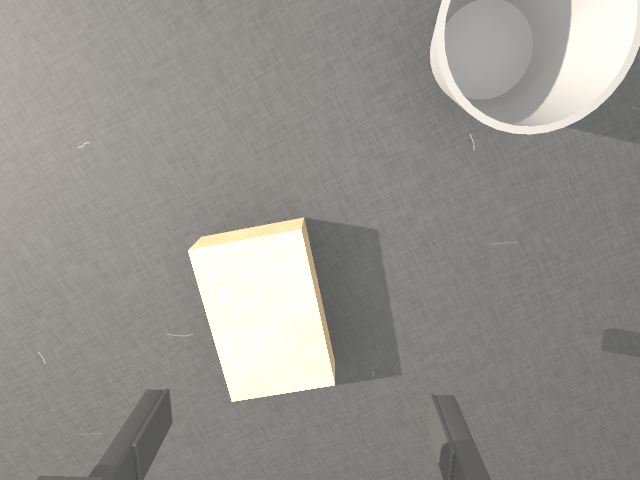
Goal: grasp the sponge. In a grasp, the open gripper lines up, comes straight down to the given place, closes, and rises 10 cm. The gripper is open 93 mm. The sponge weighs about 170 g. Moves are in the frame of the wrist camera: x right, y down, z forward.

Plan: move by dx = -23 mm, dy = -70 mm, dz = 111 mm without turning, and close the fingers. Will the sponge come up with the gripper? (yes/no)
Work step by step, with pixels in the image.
Open fingertips: (193, 224) and (346, 225)
Their height above the table: 18 mm
Way in: clear.
The fingers overlap it by 12 mm from their tips.
They meet a corner or a slope.
That's too steep for friction to hold.
Answer: no
